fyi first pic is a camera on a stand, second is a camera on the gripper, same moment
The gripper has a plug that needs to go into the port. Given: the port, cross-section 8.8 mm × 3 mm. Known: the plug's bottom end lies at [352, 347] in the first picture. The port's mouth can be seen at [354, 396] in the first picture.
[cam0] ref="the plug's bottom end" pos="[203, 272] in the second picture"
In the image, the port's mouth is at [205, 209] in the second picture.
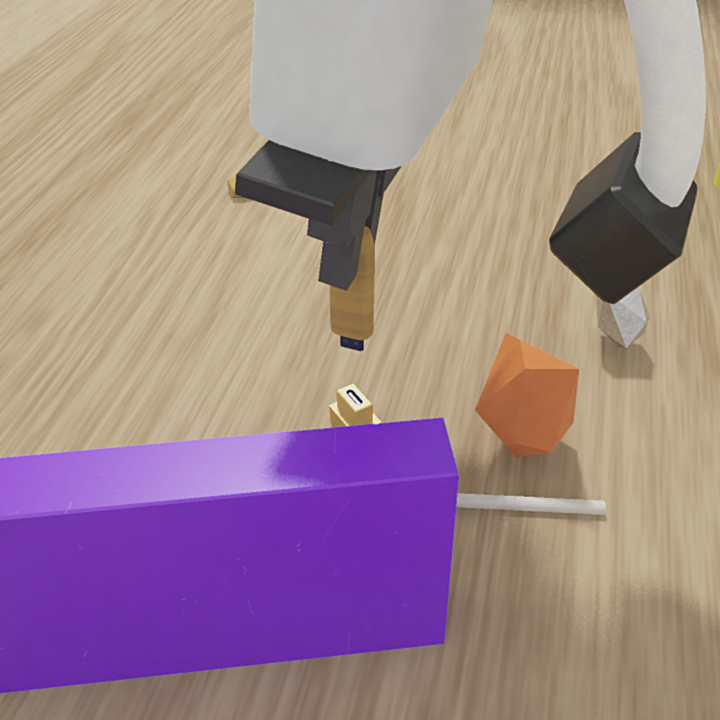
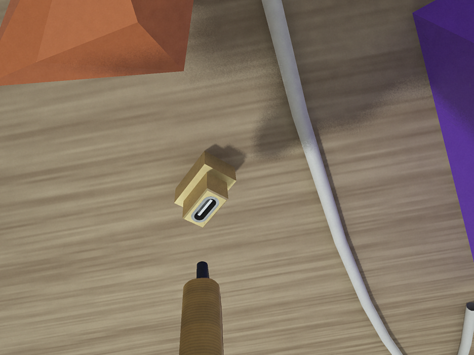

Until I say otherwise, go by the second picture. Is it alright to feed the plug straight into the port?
Not yet. Turn the plug 38 deg clockwise, as seen from its back end. Shift the plug 0.5 mm to the right and 0.6 mm nearer to the camera. Then push it straight in.
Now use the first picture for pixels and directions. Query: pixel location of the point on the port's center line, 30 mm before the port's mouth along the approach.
[352, 329]
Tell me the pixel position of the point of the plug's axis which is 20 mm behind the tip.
[351, 298]
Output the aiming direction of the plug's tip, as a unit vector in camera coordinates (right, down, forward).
[0.00, 0.76, 0.65]
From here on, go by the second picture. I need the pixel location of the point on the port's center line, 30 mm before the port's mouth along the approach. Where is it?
[206, 301]
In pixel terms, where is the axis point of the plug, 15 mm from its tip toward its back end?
[202, 331]
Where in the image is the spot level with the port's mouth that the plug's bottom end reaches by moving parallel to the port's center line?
[203, 211]
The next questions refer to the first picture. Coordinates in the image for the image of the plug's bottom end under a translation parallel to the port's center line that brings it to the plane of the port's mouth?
[353, 395]
